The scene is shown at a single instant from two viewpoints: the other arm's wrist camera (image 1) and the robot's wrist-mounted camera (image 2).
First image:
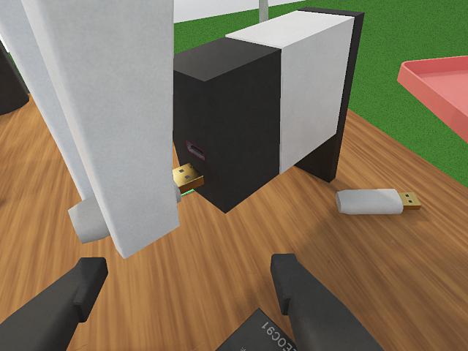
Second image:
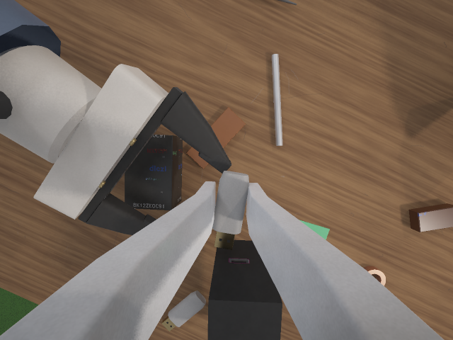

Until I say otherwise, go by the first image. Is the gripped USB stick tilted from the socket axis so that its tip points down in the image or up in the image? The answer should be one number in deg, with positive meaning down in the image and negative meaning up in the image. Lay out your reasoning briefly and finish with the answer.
Tip at (197, 172)
30 mm back along its center line: (129, 202)
If it were straight, that would be at (134, 211)
The difference has a component of 9.7 px up in the image
At about 2.63 px/mm, that's 9.7 / 2.63 = 3.7 mm
Its tail end leans asin(3.7 / 30) = 7° that way, so its tip points down in the image
So: 7
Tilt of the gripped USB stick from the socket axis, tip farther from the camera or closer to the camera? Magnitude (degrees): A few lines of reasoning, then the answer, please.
If it were straight, the gripped USB stick would be seen about 67° from end-on
It's seen about 71° from end-on
Its tail end leans 71 - 67 = 4° farther from the camera, so its tip points closer to the camera
So: Closer, 4 degrees
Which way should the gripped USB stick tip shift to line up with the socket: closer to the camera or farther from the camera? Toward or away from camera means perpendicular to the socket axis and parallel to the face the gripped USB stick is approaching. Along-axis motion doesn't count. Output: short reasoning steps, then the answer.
The first image: tip at (197, 172), socket at (195, 150)
The second image: tip at (223, 246), socket at (239, 260)
Let g be the gap along the axis, d the offset away from the first image's camera, and s the offset downward in the first image
s ≈ 8.9 mm
In the first image it looks 4.1 mm out along the axis: 0.91 g + 0.42 d - 0.02 s = 4.1
In the second image it looks -10.6 mm across the axis (right is positive): 0.73 d - 0.68 s = -10.6
Solving: g = 7.6 mm, d = -6.2 mm
So: Farther
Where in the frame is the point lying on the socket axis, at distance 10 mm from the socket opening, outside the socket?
(177, 160)
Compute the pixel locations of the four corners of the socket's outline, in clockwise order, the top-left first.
(186, 140), (202, 151), (204, 160), (188, 149)
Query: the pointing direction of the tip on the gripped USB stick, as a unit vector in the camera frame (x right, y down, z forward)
[0.82, -0.39, 0.42]
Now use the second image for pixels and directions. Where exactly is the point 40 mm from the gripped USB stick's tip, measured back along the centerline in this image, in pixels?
(233, 188)
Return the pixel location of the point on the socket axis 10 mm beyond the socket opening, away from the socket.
(239, 245)
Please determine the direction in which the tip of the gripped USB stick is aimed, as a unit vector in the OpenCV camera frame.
[-0.16, 0.98, 0.15]
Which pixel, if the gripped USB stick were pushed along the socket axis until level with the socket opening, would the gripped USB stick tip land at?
(223, 257)
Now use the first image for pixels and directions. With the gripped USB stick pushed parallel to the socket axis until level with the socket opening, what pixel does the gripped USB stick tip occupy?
(210, 164)
